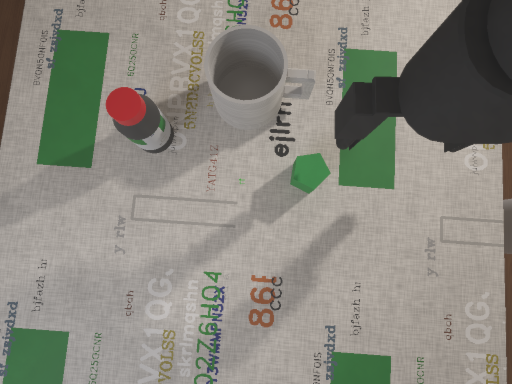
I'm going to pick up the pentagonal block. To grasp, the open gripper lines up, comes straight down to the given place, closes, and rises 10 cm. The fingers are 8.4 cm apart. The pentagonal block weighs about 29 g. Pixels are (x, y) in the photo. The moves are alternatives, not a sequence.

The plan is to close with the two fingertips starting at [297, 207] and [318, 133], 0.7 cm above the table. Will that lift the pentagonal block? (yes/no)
yes

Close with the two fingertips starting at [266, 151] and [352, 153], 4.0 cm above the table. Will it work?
No

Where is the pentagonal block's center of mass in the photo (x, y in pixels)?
[308, 173]

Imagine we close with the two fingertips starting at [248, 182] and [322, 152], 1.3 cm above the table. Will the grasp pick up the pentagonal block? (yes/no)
yes

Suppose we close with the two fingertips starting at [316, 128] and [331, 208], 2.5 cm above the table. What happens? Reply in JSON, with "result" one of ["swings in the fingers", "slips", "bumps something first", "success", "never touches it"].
{"result": "success"}

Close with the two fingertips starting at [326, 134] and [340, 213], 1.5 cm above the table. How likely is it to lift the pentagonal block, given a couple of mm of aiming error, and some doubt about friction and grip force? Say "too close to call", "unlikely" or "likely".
unlikely
